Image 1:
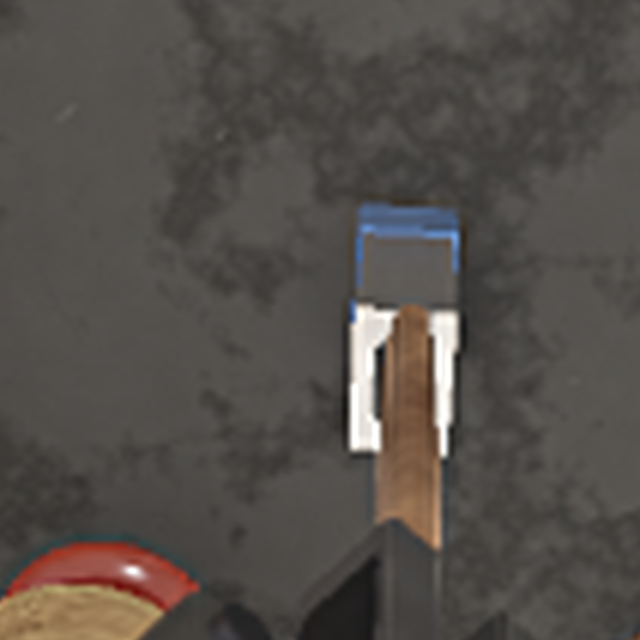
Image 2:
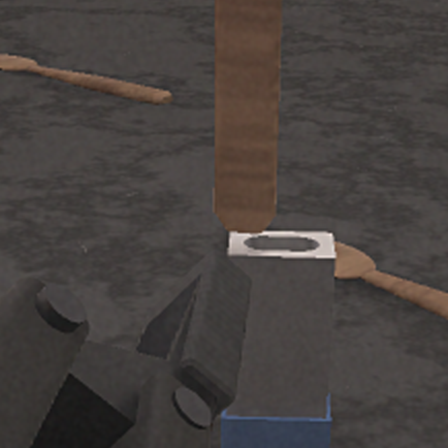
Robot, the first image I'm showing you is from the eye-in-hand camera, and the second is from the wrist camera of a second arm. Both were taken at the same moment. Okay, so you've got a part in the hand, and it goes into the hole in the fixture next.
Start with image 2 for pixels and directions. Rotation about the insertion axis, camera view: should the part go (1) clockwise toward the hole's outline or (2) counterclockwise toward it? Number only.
2

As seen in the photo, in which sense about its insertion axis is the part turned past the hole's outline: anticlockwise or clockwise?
clockwise

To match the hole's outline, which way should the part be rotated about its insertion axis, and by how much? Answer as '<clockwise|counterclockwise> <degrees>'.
counterclockwise 9

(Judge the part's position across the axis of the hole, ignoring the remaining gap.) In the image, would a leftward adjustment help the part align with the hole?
No

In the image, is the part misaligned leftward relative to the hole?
Yes
